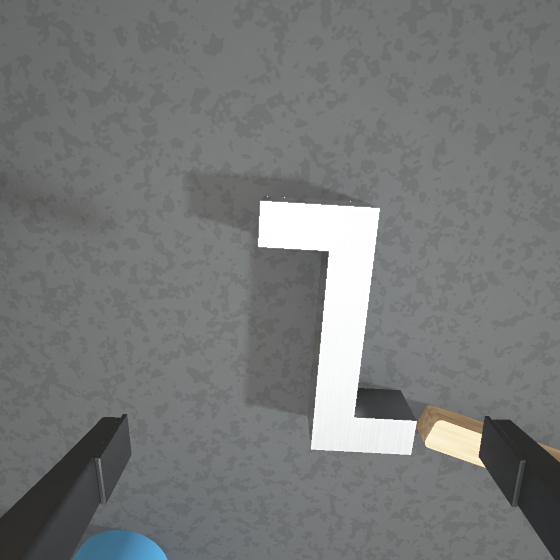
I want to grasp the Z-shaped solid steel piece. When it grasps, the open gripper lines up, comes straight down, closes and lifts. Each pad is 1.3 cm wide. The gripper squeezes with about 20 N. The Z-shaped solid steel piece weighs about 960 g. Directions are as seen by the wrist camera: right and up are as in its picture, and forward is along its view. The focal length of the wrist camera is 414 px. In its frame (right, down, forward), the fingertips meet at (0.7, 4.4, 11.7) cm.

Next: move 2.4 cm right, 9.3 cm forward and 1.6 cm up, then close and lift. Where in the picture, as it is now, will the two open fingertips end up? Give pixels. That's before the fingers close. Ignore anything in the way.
(244, 334) and (439, 335)

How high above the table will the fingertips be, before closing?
2.3 cm

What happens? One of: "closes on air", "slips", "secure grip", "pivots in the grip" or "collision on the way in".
secure grip

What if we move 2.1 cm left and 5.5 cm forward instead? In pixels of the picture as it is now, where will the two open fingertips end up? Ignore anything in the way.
(127, 385) and (366, 386)

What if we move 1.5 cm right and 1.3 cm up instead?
(183, 387) and (534, 389)
